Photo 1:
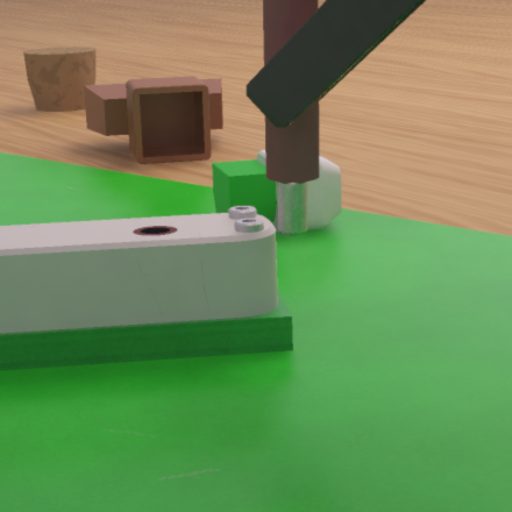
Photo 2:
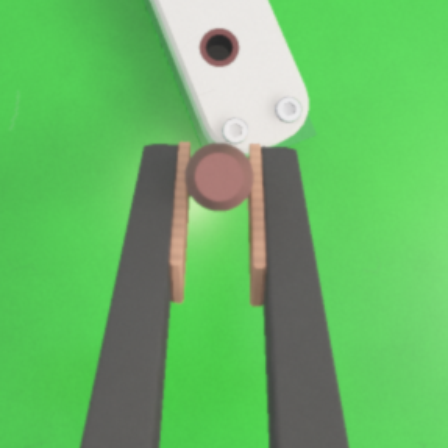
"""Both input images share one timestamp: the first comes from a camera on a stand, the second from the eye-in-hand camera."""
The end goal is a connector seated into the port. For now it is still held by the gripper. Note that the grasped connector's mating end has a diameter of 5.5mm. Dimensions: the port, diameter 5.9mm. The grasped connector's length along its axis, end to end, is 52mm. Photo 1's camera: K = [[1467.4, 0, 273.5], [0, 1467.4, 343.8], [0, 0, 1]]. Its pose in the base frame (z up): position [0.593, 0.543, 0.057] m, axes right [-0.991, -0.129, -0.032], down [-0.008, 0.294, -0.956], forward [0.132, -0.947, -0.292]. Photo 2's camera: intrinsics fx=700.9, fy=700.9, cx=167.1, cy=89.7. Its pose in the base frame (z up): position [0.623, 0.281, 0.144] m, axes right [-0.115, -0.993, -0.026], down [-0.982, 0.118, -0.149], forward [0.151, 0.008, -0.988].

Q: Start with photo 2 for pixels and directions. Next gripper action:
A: Tilt the connector's upper end 3° to the right, pivoting on its tip. Shift the connector 2.77 cm toward the top of the picture. Then slide it straight in.
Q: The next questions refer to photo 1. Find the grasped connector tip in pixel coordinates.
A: (293, 233)
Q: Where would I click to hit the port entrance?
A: (155, 230)
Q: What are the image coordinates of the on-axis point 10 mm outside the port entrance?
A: (152, 179)
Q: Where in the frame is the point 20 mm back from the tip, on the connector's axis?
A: (292, 128)
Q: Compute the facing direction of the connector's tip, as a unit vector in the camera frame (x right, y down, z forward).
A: [0.02, 0.94, 0.34]
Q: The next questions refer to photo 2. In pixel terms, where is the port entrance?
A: (219, 47)
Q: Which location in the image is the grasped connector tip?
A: (219, 176)
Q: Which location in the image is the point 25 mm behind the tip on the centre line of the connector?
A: (219, 176)
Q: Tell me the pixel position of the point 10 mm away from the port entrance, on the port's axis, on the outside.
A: (221, 37)
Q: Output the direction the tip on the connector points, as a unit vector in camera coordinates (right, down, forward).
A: [0.07, 0.12, 0.99]
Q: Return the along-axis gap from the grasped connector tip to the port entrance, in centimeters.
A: 0.03 cm
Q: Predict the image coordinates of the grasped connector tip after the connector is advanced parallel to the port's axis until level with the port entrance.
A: (219, 176)
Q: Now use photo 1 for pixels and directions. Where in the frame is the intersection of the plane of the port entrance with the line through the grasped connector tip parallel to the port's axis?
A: (293, 234)
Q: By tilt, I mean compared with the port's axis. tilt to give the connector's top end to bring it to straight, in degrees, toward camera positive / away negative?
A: -3°
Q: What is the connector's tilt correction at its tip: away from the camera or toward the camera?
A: The tip needs 3° toward the camera.
